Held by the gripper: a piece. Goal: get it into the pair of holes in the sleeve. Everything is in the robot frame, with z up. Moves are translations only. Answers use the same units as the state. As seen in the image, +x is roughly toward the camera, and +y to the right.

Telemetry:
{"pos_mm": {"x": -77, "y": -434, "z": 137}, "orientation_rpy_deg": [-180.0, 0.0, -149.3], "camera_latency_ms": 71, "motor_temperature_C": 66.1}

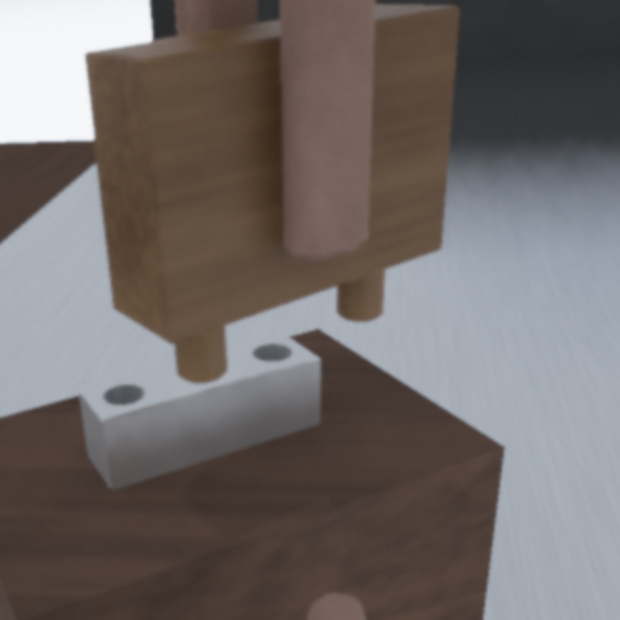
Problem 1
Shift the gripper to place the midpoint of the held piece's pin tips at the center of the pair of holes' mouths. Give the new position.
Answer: {"x": -101, "y": -447, "z": 120}
